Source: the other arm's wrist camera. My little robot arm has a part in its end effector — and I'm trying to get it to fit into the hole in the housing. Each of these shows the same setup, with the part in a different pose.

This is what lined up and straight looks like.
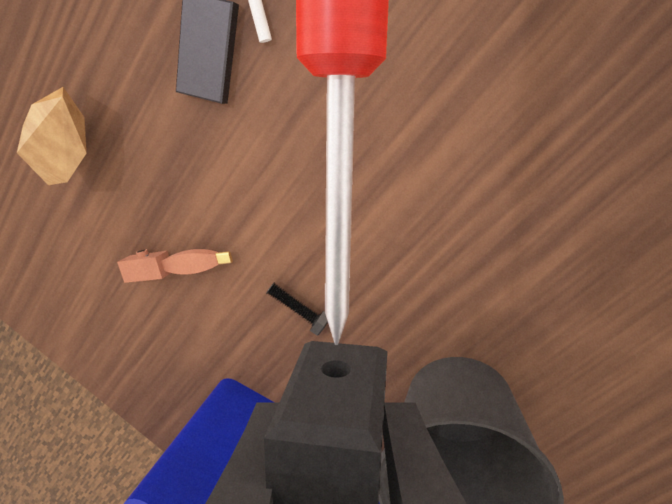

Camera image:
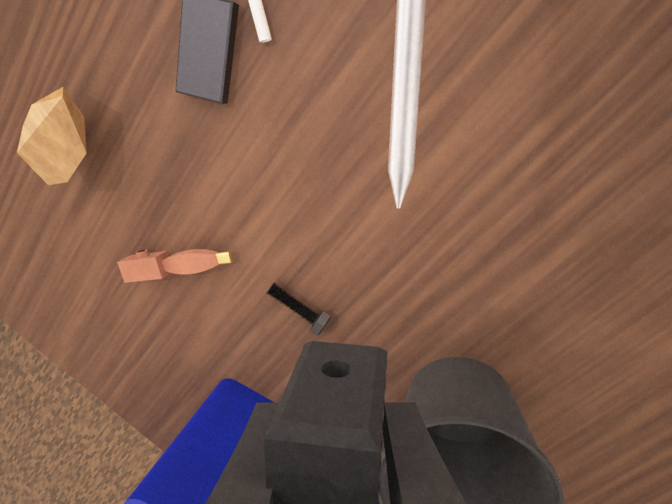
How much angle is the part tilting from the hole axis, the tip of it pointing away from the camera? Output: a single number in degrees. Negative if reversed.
1
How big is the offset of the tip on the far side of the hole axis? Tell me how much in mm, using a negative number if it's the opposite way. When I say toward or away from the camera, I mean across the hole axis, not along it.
3.0
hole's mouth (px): (336, 368)
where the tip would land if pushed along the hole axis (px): (389, 361)

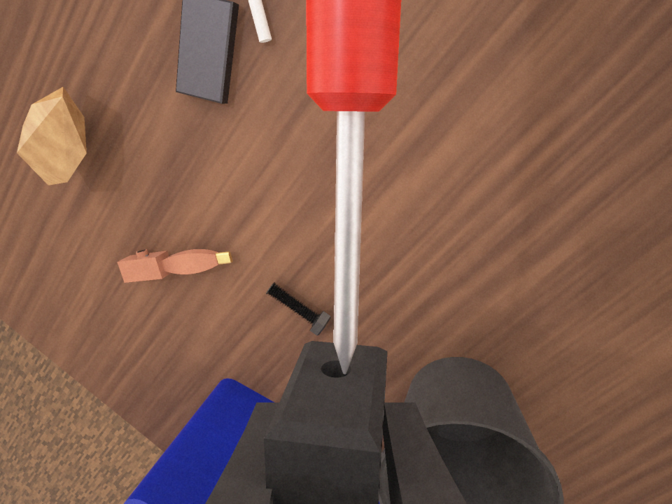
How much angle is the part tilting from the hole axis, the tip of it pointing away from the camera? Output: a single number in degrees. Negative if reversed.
0
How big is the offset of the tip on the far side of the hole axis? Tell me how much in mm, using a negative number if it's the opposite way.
-1.3
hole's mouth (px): (336, 368)
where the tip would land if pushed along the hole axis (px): (344, 373)

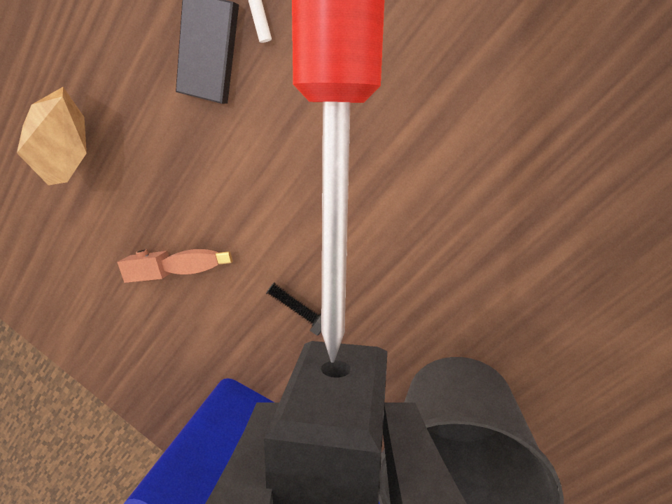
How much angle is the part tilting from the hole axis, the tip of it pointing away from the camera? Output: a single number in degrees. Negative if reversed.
0
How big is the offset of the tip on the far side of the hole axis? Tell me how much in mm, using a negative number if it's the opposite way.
0.0
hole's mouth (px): (336, 368)
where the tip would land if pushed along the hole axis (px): (332, 368)

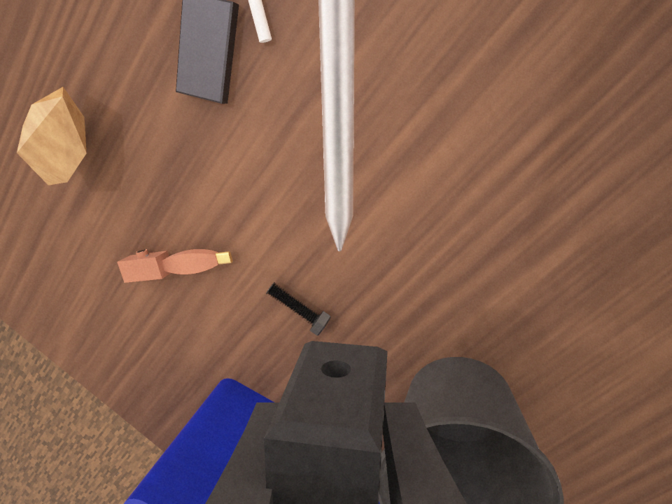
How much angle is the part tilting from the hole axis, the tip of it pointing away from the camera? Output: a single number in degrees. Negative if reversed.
15
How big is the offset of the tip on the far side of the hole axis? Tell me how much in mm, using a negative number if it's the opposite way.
-3.0
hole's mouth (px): (336, 368)
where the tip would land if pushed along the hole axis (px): (337, 380)

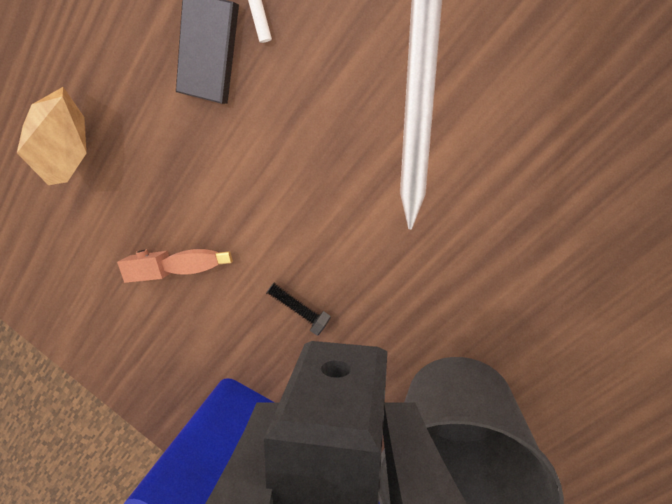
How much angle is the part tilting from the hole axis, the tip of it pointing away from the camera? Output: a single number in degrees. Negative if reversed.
6
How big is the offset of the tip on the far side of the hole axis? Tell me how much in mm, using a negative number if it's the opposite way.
3.1
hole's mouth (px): (336, 368)
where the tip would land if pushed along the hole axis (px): (400, 362)

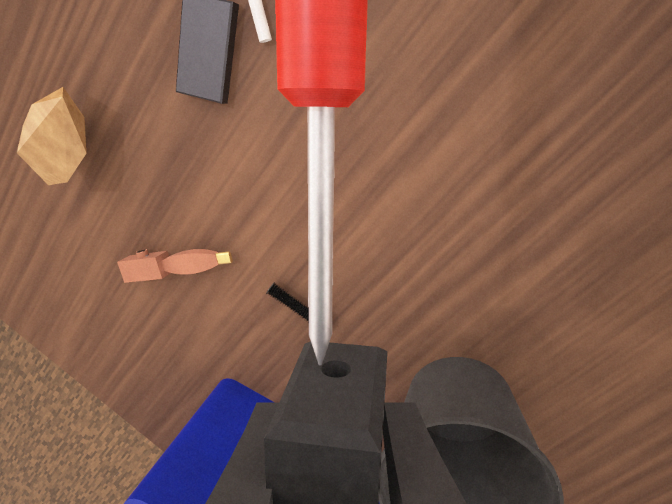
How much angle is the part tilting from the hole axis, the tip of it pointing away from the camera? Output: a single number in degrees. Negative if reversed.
0
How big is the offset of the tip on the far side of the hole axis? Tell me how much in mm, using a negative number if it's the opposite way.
0.2
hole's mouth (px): (336, 368)
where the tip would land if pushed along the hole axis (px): (320, 367)

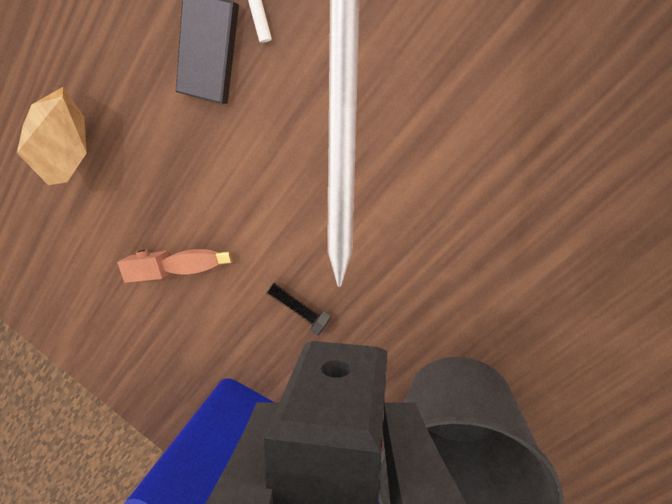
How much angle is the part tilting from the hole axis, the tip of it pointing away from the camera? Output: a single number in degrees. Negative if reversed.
0
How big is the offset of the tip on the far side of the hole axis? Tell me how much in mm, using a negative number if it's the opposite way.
-0.1
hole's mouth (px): (336, 368)
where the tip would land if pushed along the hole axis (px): (337, 369)
